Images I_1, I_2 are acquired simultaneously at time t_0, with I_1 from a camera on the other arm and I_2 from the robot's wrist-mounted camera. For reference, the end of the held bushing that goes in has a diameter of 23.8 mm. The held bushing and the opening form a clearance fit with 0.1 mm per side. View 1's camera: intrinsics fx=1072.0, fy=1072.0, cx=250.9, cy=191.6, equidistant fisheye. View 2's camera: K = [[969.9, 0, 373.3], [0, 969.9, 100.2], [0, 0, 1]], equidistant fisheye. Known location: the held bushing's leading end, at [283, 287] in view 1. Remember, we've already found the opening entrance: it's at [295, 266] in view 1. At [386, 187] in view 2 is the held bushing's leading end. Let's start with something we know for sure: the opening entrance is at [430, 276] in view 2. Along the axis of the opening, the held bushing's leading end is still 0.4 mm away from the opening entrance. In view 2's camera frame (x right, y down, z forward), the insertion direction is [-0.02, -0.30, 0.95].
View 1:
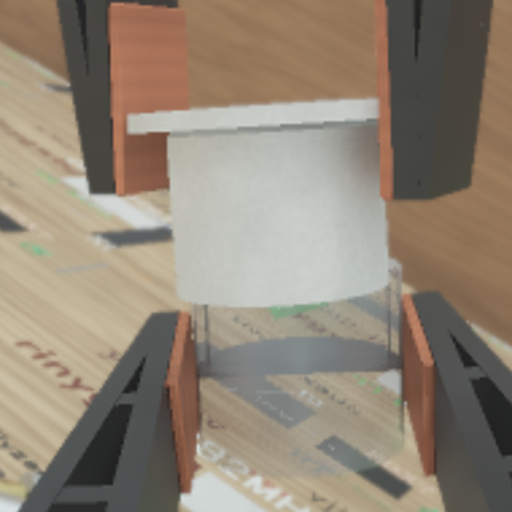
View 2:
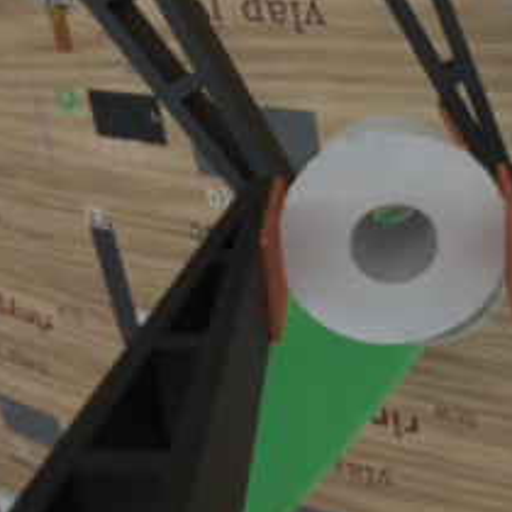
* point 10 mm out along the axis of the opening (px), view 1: [292, 189]
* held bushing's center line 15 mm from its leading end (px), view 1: [274, 153]
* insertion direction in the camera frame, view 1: [0.05, 1.00, 0.08]
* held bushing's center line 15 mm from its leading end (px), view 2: [392, 228]
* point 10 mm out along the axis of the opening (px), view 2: [434, 306]
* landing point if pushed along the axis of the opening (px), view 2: [386, 186]
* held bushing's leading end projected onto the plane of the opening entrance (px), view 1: [283, 290]

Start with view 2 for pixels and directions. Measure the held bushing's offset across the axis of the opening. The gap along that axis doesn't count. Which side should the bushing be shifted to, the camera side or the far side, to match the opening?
The far side, 16.7 mm.

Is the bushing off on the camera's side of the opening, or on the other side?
the camera's side

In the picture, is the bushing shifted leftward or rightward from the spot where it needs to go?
It's shifted leftward.

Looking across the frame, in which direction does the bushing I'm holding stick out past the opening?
To the left.
